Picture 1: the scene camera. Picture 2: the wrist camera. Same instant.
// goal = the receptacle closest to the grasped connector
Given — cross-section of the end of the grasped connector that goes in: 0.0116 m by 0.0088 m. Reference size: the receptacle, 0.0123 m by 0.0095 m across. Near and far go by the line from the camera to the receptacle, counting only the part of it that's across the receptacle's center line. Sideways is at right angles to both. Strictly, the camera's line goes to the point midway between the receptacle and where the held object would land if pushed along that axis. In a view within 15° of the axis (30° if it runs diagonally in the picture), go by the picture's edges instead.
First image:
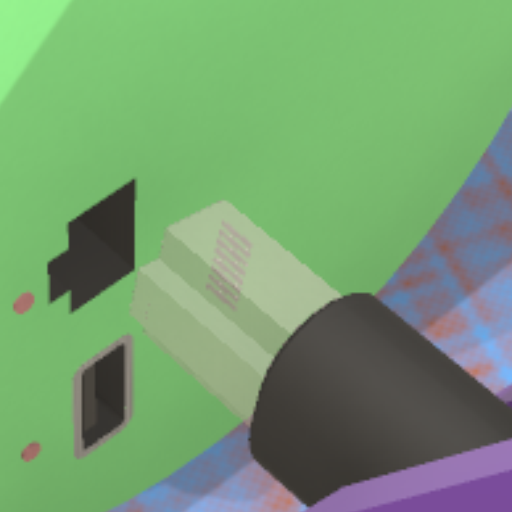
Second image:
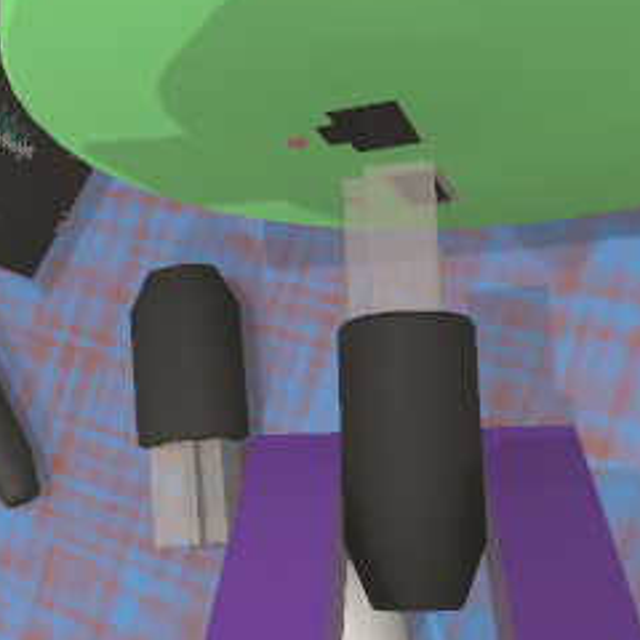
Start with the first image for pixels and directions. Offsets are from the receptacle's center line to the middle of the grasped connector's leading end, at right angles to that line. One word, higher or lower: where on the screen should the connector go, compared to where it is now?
lower

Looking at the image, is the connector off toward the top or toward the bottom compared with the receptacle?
It's off toward the top of the image.

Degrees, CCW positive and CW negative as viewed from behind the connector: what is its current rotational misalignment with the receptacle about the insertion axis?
-13°

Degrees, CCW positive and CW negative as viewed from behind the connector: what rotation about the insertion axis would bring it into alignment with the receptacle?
13°

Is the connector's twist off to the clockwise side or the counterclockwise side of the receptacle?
clockwise
